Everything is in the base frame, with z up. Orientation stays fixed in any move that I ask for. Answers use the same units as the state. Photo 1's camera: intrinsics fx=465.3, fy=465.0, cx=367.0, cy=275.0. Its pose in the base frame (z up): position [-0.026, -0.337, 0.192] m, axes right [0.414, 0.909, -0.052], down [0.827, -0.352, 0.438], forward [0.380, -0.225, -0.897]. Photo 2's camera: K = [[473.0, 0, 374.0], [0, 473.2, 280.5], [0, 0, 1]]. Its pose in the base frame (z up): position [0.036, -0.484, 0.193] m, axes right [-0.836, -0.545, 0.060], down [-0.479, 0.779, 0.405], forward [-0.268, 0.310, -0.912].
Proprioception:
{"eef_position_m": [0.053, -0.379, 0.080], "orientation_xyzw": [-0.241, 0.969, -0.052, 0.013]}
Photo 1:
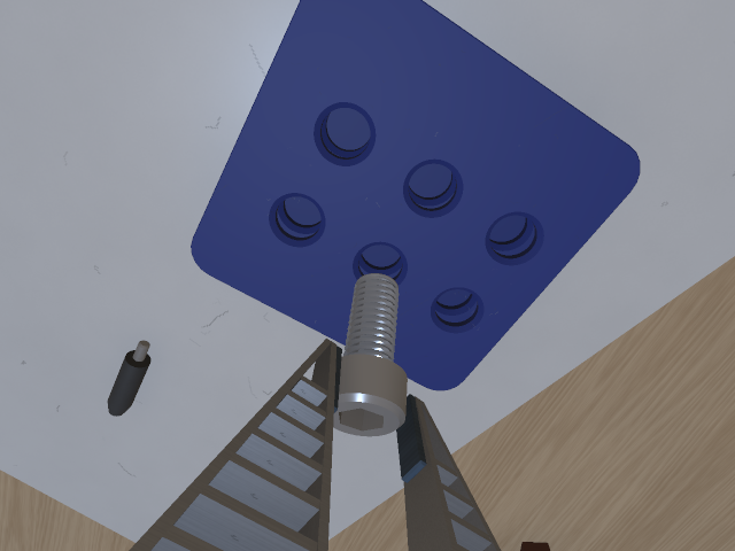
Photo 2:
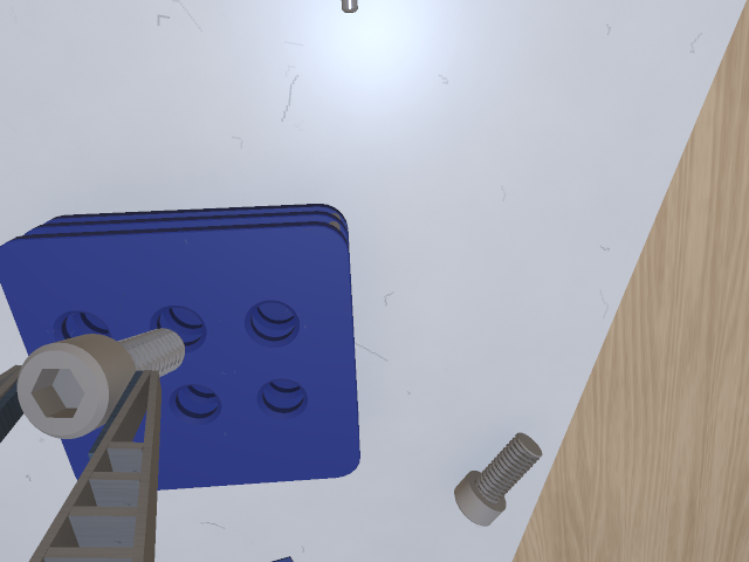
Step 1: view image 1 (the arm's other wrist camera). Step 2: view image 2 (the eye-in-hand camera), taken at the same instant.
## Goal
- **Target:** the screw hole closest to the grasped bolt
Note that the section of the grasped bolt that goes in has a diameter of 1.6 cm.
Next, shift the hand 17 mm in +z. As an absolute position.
[0.053, -0.379, 0.097]

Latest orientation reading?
[-0.241, 0.969, -0.052, 0.013]
